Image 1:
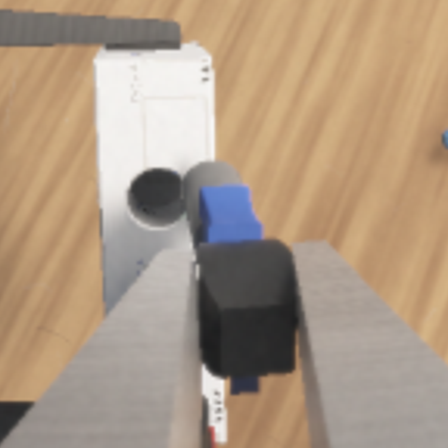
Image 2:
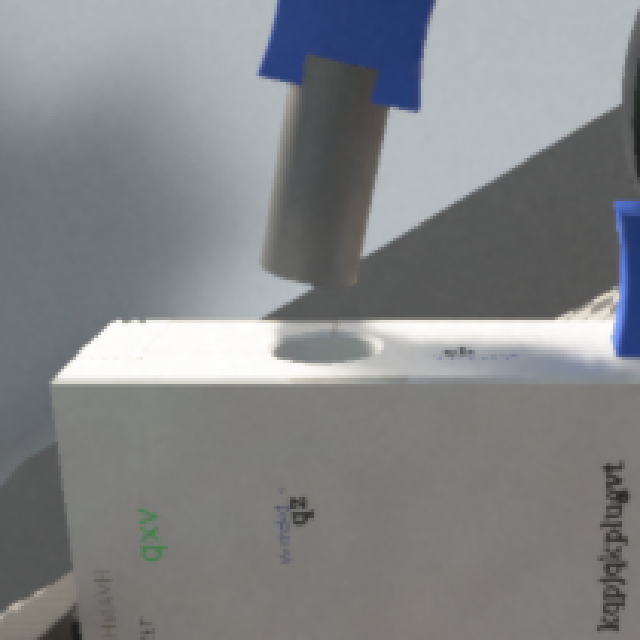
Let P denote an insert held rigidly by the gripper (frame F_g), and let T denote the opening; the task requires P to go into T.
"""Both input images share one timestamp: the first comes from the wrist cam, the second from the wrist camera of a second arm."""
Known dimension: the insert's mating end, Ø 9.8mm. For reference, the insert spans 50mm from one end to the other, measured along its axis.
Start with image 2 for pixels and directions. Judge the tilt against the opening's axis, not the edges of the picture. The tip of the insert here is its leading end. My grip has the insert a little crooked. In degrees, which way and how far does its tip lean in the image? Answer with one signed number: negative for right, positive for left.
13°
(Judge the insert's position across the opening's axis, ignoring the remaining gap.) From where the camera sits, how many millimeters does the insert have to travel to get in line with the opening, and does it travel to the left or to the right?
1 mm, to the right
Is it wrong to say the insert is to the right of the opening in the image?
Yes
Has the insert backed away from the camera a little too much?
Yes
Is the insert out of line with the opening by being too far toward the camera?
No
